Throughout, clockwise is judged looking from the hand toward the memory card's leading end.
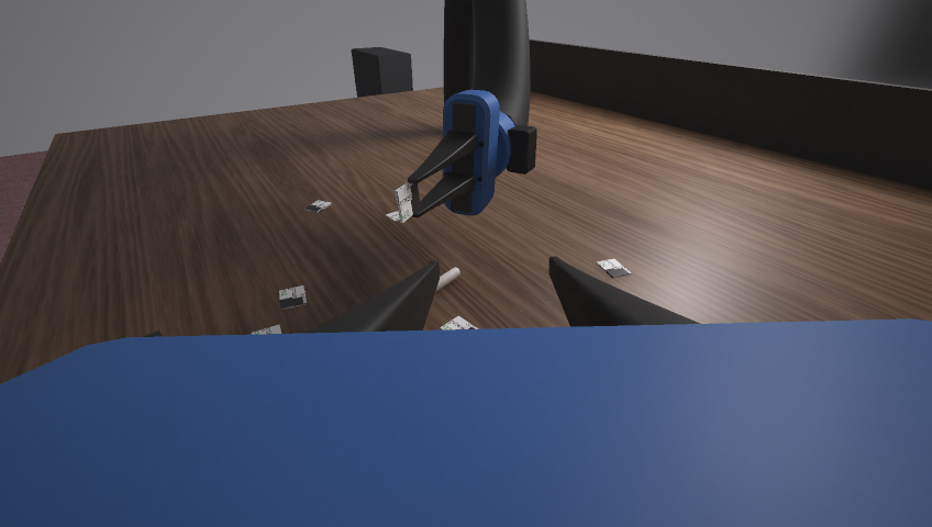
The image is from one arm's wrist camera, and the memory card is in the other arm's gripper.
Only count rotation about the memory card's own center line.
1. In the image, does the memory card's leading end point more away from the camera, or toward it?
Toward

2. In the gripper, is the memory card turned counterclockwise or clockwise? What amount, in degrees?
Clockwise, 8°
